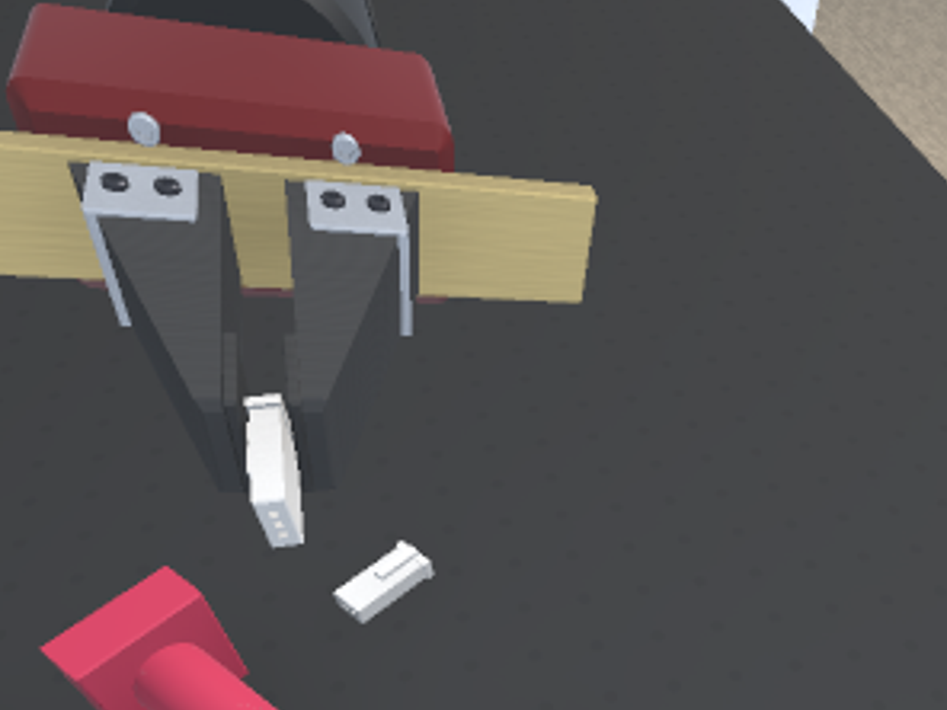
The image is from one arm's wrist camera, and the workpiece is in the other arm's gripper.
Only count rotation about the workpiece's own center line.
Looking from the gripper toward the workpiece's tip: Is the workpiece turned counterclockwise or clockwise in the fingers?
Clockwise
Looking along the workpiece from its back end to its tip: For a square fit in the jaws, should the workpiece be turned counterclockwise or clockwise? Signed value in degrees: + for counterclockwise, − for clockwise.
9
